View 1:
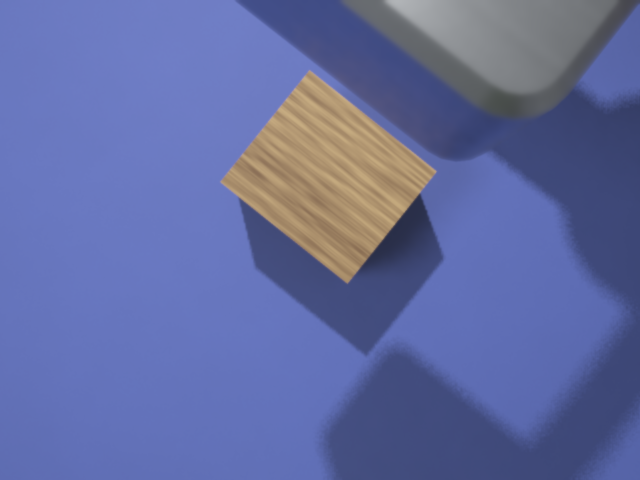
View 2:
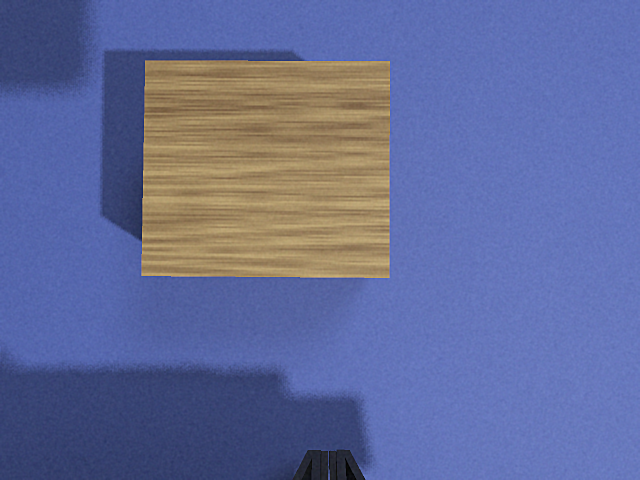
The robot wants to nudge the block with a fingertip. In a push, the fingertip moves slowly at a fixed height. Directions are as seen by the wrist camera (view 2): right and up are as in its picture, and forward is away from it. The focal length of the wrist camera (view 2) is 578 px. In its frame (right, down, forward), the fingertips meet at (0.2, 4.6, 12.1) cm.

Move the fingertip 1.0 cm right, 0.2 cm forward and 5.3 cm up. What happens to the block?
It slides, and turns counterclockwise by about 25° (seen from above).
